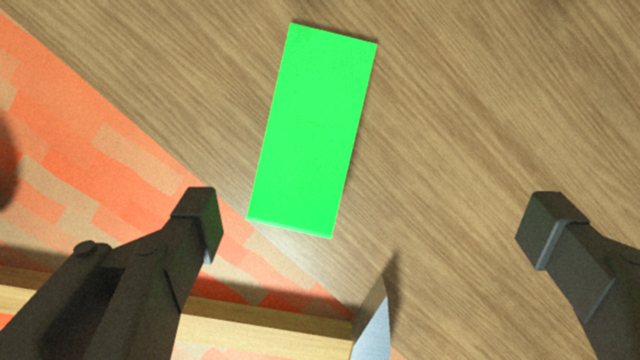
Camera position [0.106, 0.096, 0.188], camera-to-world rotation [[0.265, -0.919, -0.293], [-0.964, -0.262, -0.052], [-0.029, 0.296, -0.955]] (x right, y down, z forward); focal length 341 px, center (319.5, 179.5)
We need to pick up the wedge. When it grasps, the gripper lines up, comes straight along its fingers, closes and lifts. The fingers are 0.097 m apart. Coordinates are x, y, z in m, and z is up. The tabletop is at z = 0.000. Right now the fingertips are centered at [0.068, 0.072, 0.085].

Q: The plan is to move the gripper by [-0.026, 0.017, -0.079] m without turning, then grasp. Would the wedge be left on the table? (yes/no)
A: no
